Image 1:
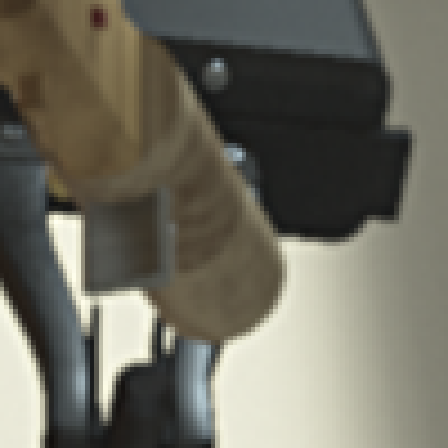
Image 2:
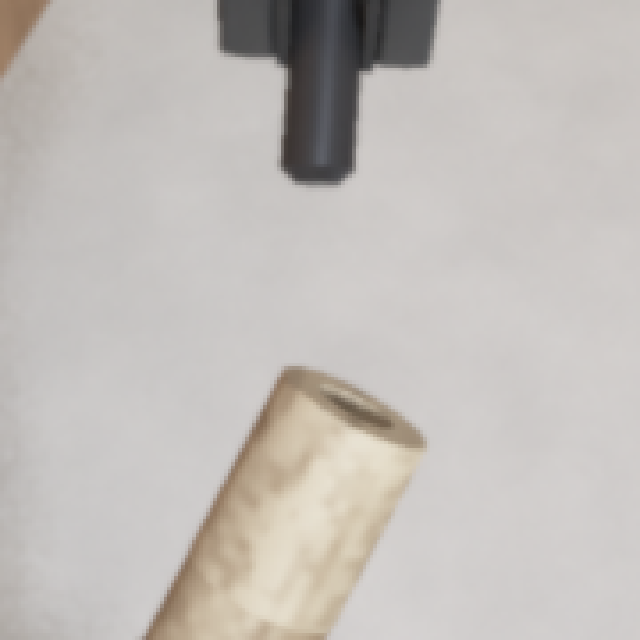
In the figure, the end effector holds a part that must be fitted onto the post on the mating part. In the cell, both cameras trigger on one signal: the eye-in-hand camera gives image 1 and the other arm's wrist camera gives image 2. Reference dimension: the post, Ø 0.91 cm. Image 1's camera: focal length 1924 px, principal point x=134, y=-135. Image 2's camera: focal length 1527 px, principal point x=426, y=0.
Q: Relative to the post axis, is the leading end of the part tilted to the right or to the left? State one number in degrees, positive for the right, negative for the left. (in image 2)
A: 23.9
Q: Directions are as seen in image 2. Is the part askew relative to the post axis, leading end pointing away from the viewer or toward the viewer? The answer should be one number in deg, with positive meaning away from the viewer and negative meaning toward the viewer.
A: -12.6
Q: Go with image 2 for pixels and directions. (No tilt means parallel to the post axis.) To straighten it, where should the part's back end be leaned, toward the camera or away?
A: It should be leaned toward the camera.
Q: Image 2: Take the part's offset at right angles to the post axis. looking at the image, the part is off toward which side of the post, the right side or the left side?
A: the right side
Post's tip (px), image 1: x=145, y=381
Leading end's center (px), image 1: x=218, y=277
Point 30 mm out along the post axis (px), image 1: x=175, y=256
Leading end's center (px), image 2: x=355, y=406
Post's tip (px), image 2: x=316, y=184
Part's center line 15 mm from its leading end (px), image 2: x=295, y=522
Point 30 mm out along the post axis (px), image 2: x=297, y=444
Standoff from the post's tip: 25 mm
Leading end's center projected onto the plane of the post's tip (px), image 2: x=369, y=186
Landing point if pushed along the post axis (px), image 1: x=190, y=381
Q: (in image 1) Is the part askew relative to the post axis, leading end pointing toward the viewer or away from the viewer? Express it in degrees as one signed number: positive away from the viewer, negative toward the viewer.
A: 17.3
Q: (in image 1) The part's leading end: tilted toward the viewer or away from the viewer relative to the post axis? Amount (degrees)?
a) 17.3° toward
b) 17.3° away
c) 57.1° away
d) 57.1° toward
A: b
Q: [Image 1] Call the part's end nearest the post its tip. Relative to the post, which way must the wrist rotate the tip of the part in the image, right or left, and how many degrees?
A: Left, 20.8 degrees
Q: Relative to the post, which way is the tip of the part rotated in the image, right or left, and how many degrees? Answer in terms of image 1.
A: Right, 20.8 degrees
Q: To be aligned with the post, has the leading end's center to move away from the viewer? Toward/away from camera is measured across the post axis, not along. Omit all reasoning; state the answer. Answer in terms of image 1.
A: No
